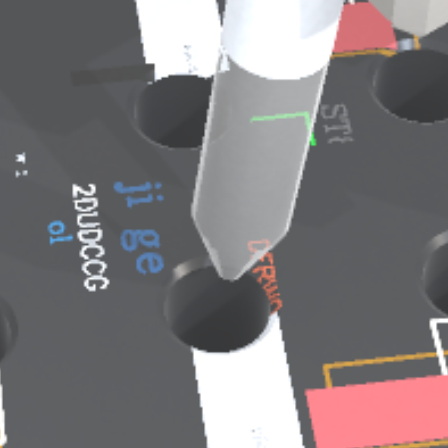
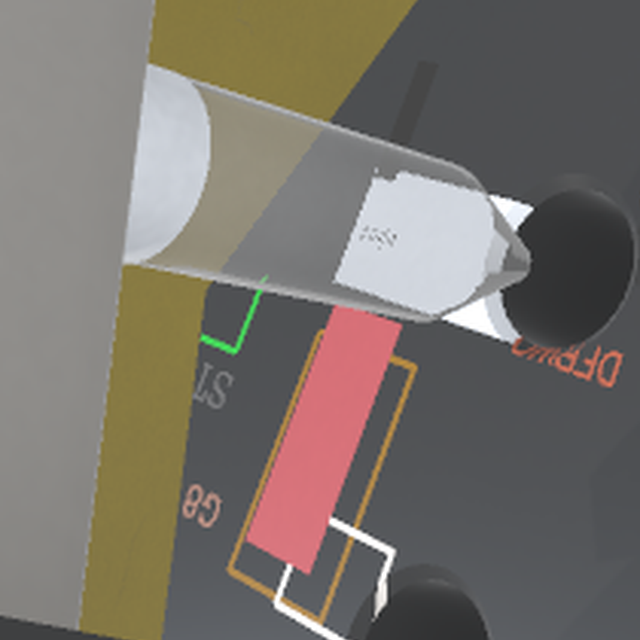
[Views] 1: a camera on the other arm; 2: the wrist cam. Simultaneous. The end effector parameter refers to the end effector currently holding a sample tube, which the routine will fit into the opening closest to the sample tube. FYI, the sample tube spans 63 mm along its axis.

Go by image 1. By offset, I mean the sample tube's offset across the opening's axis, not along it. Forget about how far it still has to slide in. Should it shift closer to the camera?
Yes
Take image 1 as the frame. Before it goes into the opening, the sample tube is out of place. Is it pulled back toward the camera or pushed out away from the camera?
Pushed out
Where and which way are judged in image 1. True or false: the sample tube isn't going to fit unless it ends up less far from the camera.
True
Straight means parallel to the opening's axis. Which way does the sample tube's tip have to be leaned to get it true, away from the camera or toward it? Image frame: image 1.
Away
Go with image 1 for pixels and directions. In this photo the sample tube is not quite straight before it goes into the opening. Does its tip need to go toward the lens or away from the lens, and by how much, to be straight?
Away from the lens, 5°
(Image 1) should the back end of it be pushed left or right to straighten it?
left
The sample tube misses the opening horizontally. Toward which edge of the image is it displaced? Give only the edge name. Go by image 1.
right
